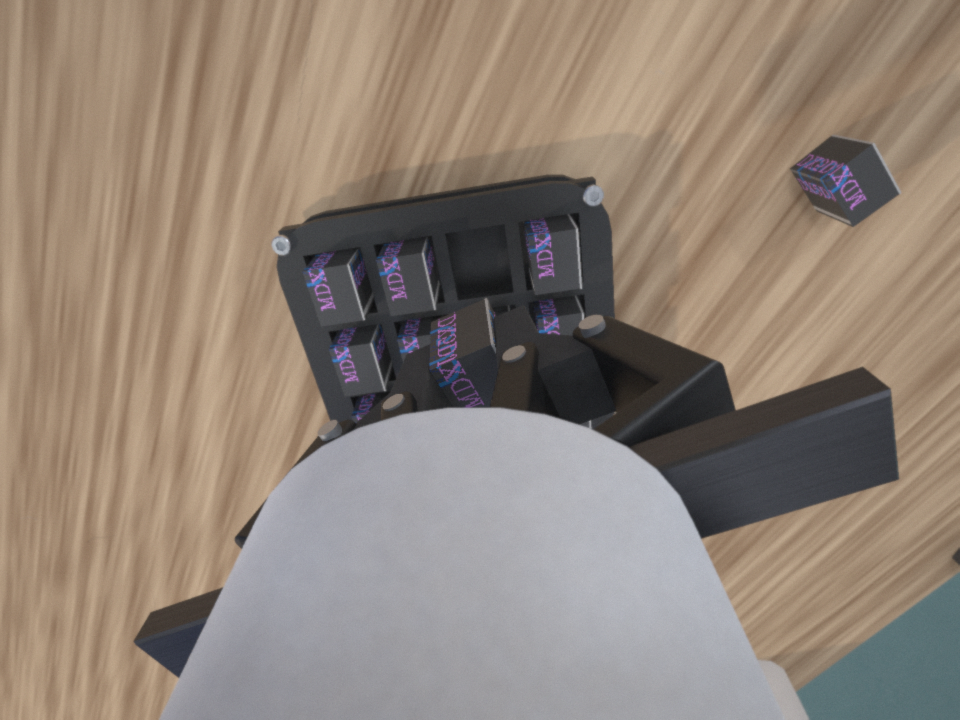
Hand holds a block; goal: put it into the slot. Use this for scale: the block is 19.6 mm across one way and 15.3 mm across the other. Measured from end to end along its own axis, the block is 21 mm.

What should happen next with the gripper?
Swing the block's rear end 3.2° left and 4.8° toward the camera, pivoting on its leading end. Turn it 15.9° clockwise, as seen from its rear end. Shift the block 3 mm toward the camera. Then slide it straight in.
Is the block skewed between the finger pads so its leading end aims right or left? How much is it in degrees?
Left, 0.9°
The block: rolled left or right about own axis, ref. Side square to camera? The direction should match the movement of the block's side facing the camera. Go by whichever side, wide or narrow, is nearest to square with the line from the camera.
Left
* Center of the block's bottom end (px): (475,340)
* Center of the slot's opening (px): (480,263)
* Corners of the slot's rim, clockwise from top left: (444,233), (504,224), (513,292), (457,300)
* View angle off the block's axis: 32.2°
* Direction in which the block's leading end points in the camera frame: [-0.06, -0.56, 0.83]
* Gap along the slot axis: 50 mm
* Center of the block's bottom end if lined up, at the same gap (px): (481,329)
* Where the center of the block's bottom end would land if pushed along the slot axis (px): (476,272)
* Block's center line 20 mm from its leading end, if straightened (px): (475,381)
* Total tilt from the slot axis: 5.8°
